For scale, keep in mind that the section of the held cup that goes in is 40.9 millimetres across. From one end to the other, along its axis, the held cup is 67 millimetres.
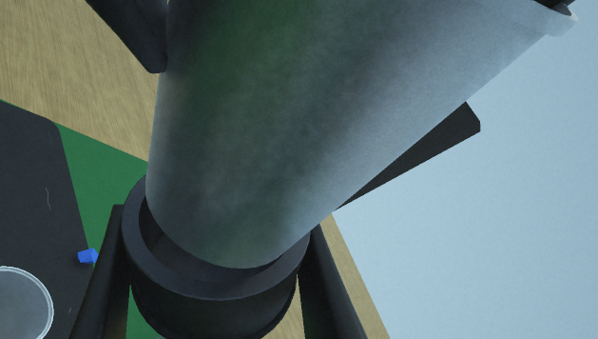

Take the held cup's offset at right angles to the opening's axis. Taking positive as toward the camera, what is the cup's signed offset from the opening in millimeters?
+3.8 mm
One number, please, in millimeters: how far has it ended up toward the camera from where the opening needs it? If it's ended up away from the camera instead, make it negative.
+3.8 mm
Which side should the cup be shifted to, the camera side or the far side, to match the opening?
The far side, 3.8 mm.
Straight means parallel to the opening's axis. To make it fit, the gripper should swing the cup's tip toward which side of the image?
Right
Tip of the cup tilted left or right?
Left
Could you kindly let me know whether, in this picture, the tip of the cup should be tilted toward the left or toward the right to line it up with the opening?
The tip should be tilted toward the right.
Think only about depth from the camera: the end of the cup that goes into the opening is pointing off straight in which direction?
Toward the camera
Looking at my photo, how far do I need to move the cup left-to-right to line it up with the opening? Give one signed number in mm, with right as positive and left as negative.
-1.5 mm
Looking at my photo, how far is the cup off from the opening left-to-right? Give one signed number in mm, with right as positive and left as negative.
+1.5 mm
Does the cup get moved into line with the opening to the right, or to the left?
left
